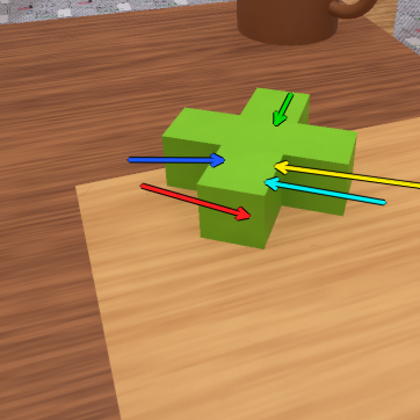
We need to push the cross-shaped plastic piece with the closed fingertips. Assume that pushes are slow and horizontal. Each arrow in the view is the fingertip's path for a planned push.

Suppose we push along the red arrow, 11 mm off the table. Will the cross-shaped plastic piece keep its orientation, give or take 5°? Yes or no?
No
